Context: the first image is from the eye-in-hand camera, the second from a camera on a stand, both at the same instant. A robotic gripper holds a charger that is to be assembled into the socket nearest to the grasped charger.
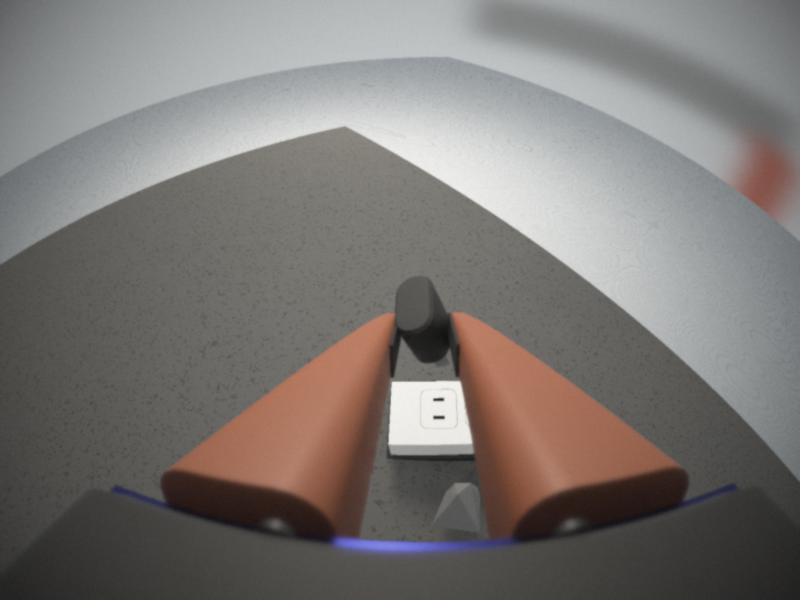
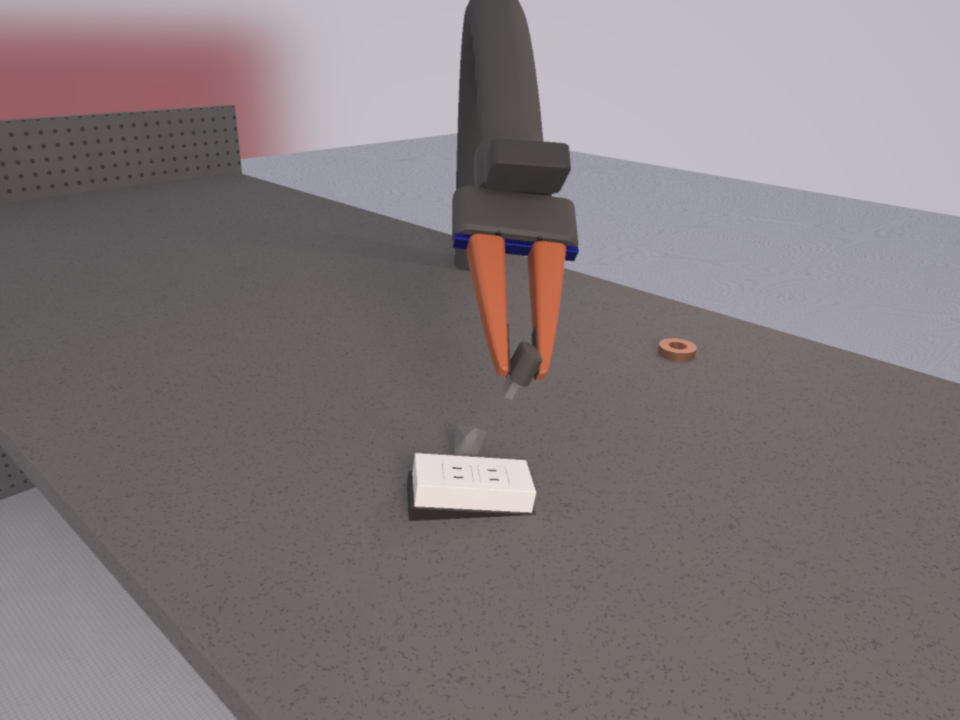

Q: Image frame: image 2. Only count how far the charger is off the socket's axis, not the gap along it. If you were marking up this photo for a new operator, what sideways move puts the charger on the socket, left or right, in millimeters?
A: Right, 1 mm
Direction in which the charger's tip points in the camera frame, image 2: [-0.46, 0.83, 0.31]
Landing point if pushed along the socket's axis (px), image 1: (438, 415)

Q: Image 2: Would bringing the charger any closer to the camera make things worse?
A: No

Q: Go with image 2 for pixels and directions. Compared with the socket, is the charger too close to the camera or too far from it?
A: Too far
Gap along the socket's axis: 68 mm
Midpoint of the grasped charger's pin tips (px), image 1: (443, 353)
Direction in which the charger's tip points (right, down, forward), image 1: [0.38, 0.64, 0.67]
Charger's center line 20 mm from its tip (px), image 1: (429, 329)
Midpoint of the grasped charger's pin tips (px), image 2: (506, 394)
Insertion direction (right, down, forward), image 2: [-0.15, 0.90, 0.41]
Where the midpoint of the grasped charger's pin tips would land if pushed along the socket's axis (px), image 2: (492, 471)
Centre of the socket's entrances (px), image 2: (493, 474)
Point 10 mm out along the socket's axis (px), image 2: (495, 464)

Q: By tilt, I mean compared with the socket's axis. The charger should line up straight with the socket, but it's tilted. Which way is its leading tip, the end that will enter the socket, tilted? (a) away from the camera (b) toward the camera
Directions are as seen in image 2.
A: b

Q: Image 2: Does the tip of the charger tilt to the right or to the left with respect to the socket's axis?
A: Left
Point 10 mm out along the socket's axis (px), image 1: (439, 401)
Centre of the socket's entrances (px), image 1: (438, 408)
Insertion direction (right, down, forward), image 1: [0.05, 0.70, 0.71]

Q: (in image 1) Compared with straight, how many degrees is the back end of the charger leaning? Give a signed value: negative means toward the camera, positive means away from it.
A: -3°

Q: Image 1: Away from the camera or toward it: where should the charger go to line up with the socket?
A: Away from it

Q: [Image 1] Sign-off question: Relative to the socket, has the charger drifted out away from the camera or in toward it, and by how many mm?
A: In toward the camera, 5 mm
